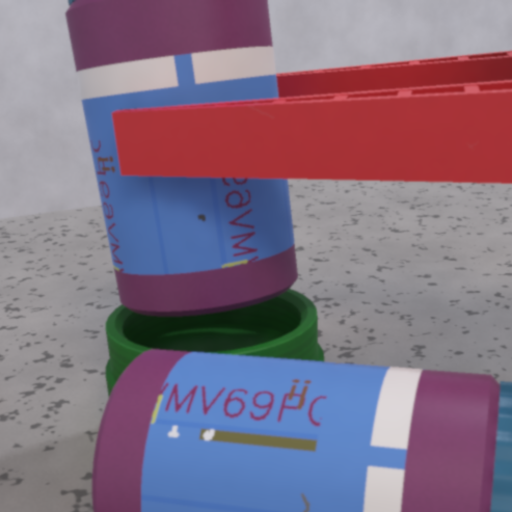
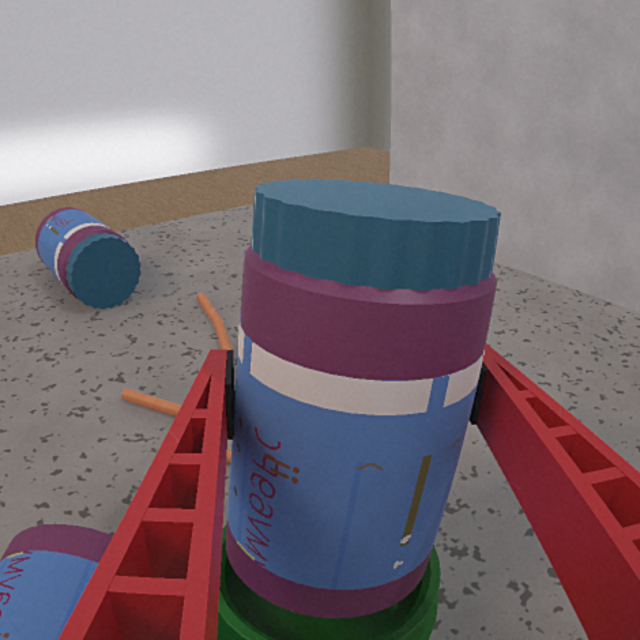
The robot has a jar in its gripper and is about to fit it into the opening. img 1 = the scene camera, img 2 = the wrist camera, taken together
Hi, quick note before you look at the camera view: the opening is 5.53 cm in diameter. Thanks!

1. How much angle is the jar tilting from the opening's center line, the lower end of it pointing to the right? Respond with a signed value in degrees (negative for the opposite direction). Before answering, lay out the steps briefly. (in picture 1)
Lower end at (210, 292)
50 mm back along its center line: (184, 120)
If it were straight, that would be at (196, 120)
The difference has a component of 12.5 px to the left
At about 3.59 px/mm, that's 12.5 / 3.59 = 3.5 mm
Its rear end leans asin(3.5 / 50) = 4° that way, so its lower end points to the right
=> 4
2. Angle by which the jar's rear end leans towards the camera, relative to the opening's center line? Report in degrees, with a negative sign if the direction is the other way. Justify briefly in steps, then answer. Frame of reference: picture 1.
Lower end at (210, 292)
50 mm back along its center line: (184, 120)
If it were straight, that would be at (196, 120)
The difference has a component of 2.8 px further from the camera
At about 0.51 px/mm, that's 2.8 / 0.51 = 5.5 mm
Its rear end leans asin(5.5 / 50) = 6° that way, so its lower end points nearer to the camera
=> -6
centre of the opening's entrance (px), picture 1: (211, 313)
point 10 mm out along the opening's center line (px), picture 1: (209, 282)
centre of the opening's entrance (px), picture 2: (324, 563)
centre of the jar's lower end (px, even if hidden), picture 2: (326, 548)
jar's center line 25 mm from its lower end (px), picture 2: (340, 476)
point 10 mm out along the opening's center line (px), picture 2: (326, 540)
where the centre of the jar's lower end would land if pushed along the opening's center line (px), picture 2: (325, 563)
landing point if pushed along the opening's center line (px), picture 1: (211, 313)
